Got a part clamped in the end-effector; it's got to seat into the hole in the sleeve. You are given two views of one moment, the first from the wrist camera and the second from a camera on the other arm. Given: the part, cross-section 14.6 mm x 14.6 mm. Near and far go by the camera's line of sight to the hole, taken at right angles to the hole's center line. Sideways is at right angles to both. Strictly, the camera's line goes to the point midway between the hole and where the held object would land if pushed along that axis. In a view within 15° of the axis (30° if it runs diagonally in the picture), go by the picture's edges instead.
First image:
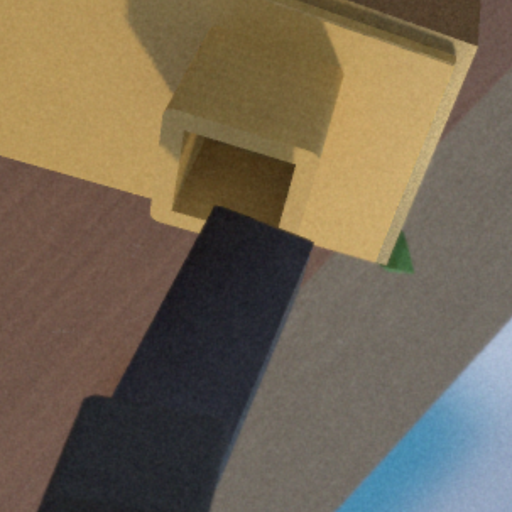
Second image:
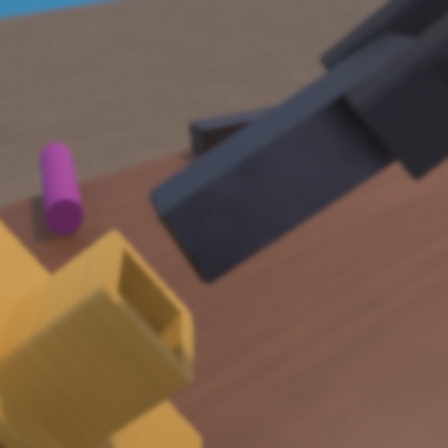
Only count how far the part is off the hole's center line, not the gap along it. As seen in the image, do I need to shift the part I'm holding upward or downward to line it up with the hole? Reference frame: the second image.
downward
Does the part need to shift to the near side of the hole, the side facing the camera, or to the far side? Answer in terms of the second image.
far
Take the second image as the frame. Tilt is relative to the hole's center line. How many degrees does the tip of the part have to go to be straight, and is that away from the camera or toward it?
13°, away from the camera
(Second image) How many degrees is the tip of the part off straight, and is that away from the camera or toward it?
13°, toward the camera
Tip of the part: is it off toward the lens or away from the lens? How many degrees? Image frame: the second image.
Toward the lens, 13°
